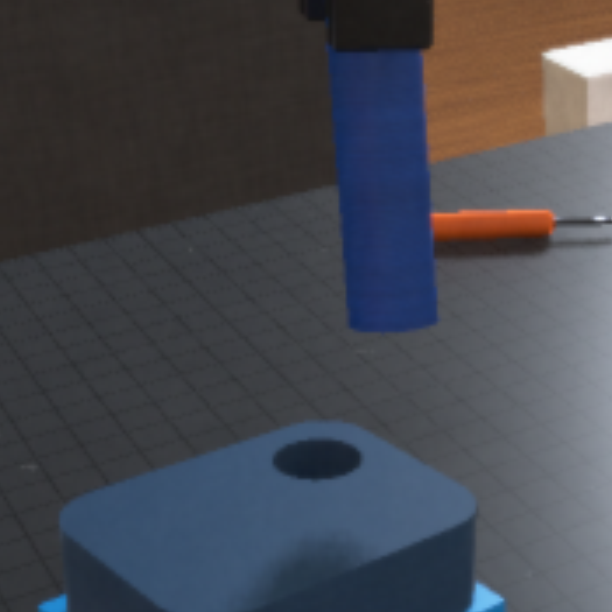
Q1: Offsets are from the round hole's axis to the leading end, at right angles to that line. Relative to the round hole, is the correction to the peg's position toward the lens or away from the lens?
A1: Toward the lens
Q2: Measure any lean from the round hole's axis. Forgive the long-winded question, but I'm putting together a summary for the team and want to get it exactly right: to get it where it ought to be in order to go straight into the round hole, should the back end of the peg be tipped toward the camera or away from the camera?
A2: Toward
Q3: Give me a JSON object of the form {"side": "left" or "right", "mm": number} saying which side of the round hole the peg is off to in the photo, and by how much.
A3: {"side": "right", "mm": 14.7}
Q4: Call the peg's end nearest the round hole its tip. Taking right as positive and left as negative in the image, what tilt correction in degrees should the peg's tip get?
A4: -3°
